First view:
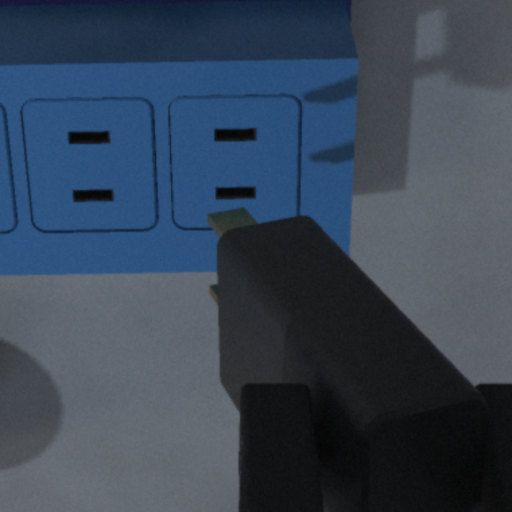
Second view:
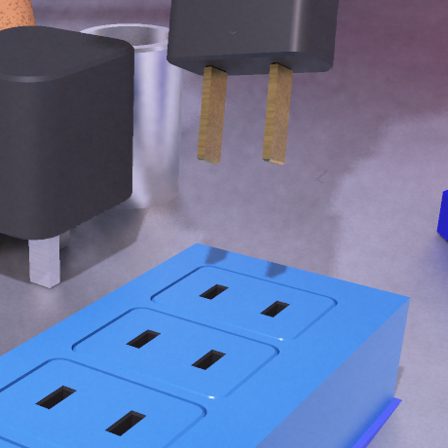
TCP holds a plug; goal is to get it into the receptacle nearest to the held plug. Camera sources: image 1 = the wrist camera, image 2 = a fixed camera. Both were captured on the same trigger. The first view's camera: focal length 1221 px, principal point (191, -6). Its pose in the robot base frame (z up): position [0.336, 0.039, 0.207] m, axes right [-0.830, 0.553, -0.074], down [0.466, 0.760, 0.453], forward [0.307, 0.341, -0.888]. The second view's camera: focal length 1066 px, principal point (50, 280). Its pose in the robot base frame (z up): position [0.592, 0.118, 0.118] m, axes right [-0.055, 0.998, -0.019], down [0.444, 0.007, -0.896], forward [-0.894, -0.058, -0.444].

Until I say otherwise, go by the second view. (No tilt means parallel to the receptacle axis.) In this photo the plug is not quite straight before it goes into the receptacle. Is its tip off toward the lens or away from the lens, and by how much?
Toward the lens, 22°
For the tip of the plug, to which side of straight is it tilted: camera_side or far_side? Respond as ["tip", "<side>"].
["tip", "camera_side"]
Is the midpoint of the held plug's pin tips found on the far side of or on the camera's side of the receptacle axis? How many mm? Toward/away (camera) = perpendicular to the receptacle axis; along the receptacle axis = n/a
1 mm to the camera's side
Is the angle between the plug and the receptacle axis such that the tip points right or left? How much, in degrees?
1° right
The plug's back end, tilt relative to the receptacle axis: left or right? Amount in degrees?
1° left
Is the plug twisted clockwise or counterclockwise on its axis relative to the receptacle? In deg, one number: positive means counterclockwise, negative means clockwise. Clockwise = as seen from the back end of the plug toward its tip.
-1
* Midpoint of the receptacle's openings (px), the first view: (235, 164)
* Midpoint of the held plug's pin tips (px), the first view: (225, 249)
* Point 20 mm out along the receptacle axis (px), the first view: (239, 233)
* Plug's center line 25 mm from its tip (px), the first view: (288, 329)
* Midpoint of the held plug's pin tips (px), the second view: (240, 162)
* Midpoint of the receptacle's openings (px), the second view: (244, 300)
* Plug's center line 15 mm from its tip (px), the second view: (247, 78)
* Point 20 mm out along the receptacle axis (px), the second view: (254, 199)
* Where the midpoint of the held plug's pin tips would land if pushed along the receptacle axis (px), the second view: (227, 301)
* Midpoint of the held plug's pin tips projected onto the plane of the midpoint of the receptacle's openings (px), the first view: (222, 153)
